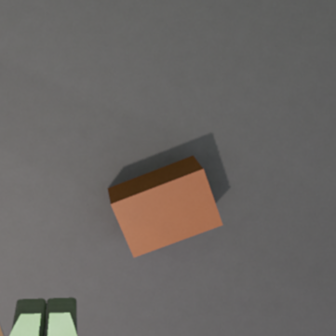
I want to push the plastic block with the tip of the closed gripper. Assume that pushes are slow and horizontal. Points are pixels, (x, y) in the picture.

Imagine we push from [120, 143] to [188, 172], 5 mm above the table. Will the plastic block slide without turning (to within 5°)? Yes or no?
No
